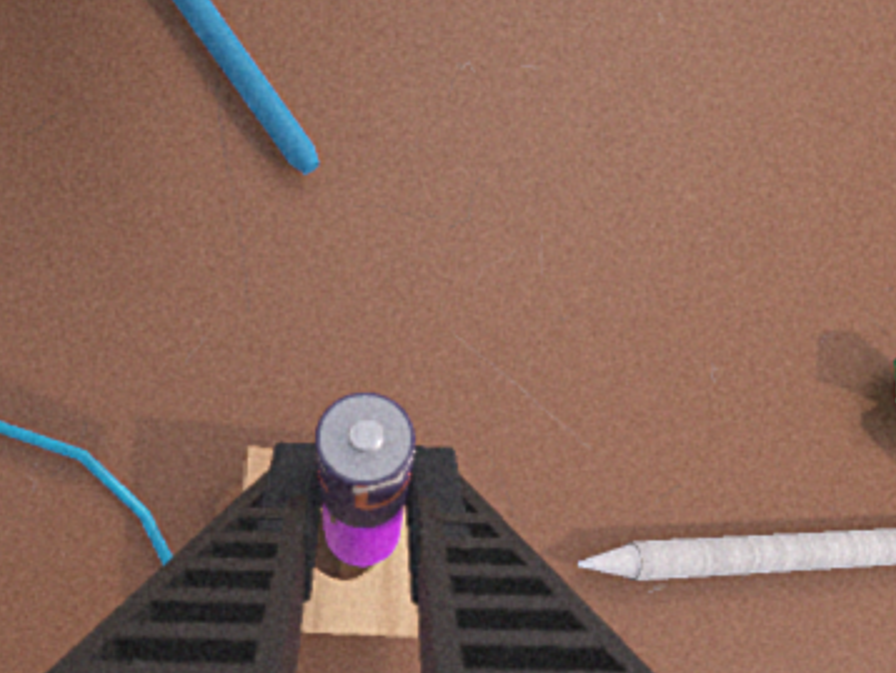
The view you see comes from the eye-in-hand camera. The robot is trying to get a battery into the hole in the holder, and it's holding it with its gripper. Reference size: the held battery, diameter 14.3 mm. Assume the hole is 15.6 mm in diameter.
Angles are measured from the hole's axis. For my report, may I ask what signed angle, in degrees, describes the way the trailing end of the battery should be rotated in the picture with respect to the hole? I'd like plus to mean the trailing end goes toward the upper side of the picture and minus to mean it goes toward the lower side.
-7°
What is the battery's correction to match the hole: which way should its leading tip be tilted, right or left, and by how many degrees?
Left, 14 degrees
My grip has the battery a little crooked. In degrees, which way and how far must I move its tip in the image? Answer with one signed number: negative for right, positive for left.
14°
